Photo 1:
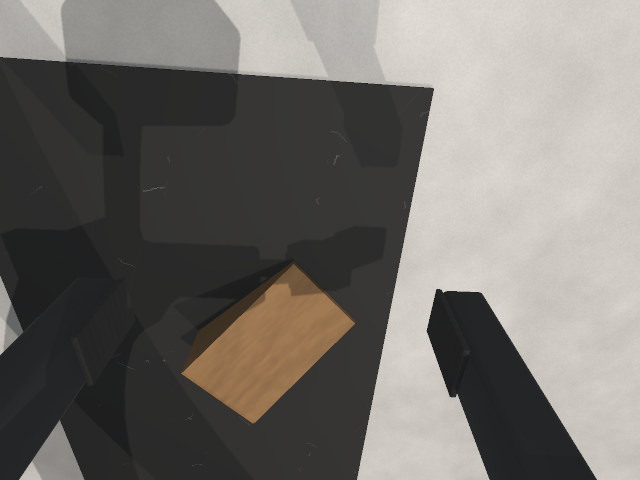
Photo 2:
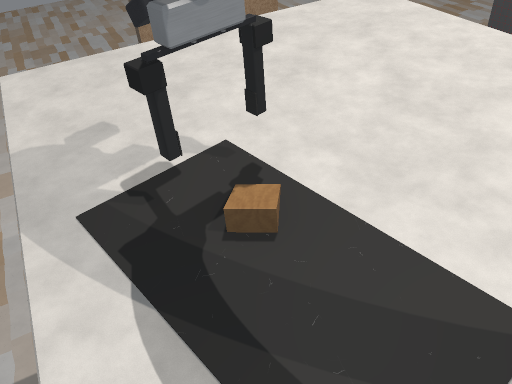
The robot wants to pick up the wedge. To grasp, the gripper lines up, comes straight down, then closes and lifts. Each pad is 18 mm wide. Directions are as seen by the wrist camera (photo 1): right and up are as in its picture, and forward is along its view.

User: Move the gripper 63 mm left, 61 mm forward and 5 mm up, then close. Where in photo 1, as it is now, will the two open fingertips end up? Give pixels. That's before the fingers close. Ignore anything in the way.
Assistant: [66, 270] and [269, 278]

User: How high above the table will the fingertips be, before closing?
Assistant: 7 mm

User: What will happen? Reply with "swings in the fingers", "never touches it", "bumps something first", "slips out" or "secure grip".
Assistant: bumps something first
